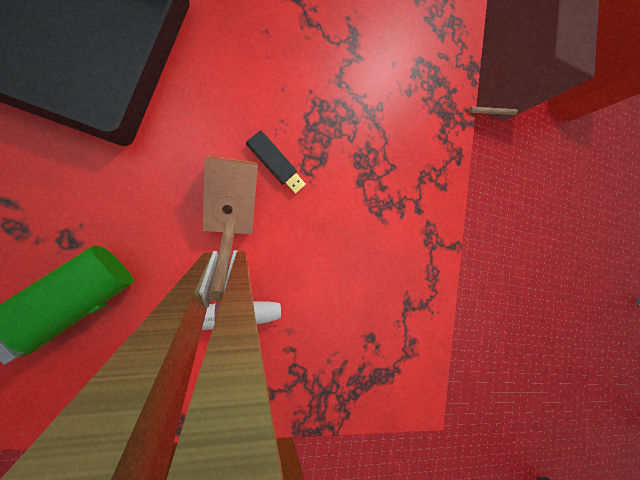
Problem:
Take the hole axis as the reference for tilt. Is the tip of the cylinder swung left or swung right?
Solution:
It's swung right.
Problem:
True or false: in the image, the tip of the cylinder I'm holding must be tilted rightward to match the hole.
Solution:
False
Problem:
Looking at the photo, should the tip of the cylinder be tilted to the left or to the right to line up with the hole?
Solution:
To the left.
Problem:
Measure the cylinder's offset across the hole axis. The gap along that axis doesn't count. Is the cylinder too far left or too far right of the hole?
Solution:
right
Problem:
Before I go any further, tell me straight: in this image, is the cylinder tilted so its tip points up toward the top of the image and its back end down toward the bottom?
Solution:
Yes
